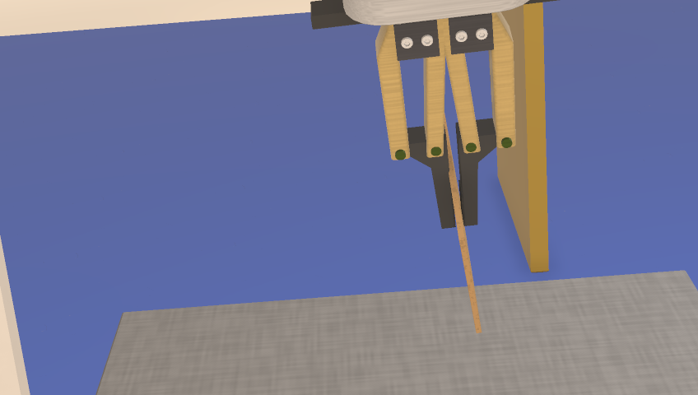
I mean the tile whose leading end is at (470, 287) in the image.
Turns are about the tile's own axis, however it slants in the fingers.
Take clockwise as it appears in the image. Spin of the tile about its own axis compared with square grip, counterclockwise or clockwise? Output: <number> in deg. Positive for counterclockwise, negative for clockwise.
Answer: 4
